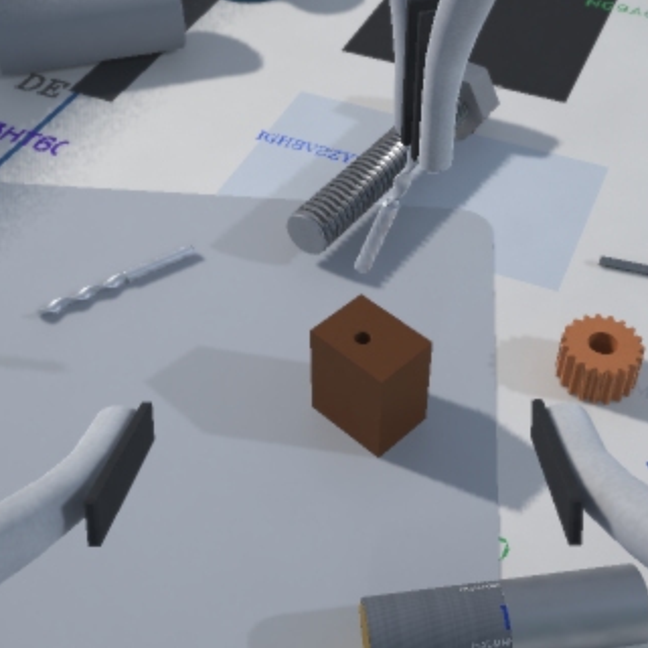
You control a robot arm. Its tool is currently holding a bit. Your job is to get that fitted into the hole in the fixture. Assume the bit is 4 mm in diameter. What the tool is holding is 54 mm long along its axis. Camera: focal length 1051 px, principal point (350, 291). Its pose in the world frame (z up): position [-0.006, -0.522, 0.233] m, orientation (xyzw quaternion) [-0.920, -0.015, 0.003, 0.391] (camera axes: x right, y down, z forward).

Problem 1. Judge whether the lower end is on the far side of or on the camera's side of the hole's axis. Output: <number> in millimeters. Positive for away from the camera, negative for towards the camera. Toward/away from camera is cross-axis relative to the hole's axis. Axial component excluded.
1

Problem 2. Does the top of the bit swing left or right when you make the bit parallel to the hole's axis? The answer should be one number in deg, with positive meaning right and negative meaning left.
-16

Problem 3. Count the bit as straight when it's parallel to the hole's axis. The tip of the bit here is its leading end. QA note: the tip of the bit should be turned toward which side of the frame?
Right

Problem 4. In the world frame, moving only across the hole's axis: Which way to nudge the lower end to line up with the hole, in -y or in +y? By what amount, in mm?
-y, 1 mm

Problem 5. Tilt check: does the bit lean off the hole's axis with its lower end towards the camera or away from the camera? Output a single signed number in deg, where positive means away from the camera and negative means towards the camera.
6

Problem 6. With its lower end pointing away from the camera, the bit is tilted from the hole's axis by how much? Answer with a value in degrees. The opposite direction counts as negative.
6

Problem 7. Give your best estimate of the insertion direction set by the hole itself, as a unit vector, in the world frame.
[0.00, 0.00, -1.00]

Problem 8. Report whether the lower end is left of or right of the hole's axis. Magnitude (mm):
Left, 1 mm

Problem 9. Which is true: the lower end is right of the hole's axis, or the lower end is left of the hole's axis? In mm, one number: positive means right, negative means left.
-1
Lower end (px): (361, 268)
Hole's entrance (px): (362, 337)
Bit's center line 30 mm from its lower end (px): (400, 186)
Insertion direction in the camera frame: [-0.01, 0.72, 0.69]
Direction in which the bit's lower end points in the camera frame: [-0.29, 0.61, 0.74]
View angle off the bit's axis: 44°
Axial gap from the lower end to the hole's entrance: 24 mm
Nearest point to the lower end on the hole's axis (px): (364, 270)
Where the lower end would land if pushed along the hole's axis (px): (360, 335)
